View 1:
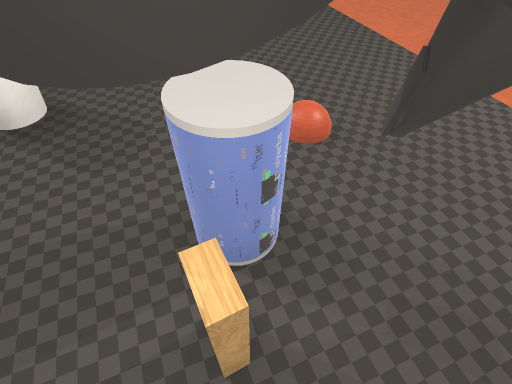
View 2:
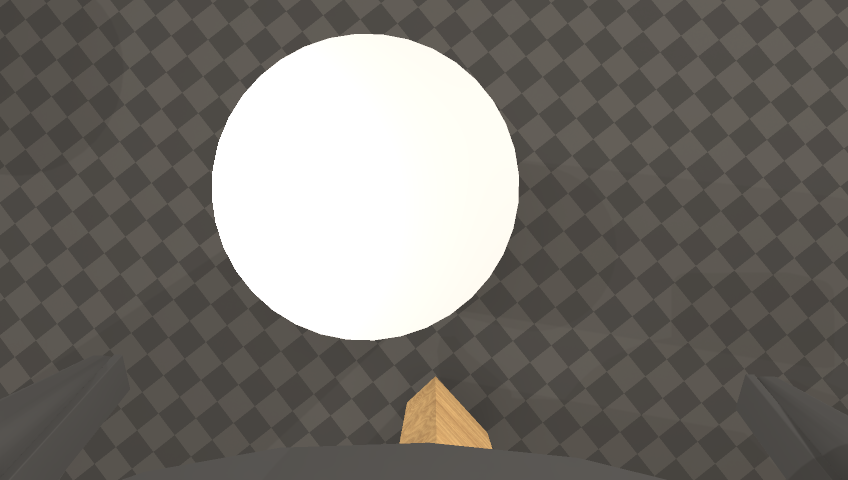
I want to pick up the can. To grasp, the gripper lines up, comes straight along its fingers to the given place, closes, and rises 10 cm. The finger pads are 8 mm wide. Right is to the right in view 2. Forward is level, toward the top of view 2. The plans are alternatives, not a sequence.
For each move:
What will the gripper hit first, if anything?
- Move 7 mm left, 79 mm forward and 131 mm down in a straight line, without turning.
The can
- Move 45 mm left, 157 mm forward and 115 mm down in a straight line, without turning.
The can
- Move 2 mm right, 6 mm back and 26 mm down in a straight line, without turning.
Nothing
